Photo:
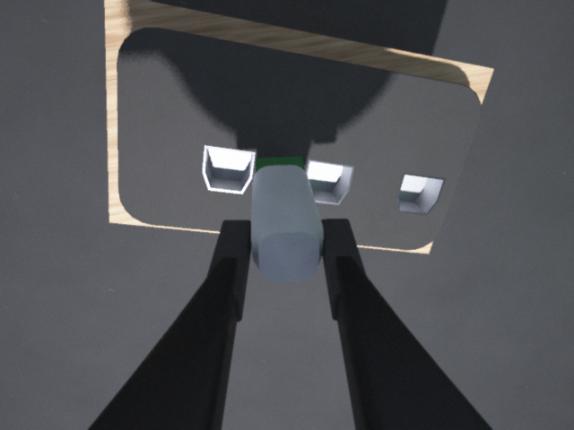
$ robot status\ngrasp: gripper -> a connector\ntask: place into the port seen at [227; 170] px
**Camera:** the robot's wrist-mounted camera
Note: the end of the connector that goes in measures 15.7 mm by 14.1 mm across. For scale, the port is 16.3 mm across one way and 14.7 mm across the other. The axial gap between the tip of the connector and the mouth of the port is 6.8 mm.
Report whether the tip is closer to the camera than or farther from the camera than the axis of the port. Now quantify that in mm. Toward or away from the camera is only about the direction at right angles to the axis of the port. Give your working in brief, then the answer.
Tip at (279, 176), port at (227, 170)
Gap along the axis ≈ 6.8 mm
Pushed straight in, it lands at (277, 170)
Its miss has a component of 3.9 px farther from the camera
Scale that way ≈ 2.65 px/mm
Offset = 3.9 / 2.65 = 1.5 mm
Answer: farther, 1.5 mm
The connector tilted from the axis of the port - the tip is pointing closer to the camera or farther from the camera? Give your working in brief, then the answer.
Tip at (279, 176)
50 mm back along its center line: (289, 257)
If it were straight, that would be at (298, 240)
The difference has a component of 16.7 px farther from the camera
At about 3.74 px/mm, that's 16.7 / 3.74 = 4.5 mm
Its rear end leans asin(4.5 / 50) = 5° that way, so its tip points closer to the camera
Answer: closer
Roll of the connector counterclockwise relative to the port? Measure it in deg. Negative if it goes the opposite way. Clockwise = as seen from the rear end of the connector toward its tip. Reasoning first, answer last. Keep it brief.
Across its tip, its midline runs from (256, 176) to (301, 175)
Matched to the port, that would run from (256, 172) to (300, 178)
So it's rolled about 10° counterclockwise
Answer: 10
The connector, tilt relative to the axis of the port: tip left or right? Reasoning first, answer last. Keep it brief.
Tip at (279, 176)
50 mm back along its center line: (289, 257)
If it were straight, that would be at (298, 240)
The difference has a component of 10.5 px left
At about 4.24 px/mm, that's 10.5 / 4.24 = 2.5 mm
Its rear end leans asin(2.5 / 50) = 3° that way, so its tip points right
Answer: right
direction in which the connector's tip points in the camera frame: [-0.07, -0.49, 0.87]
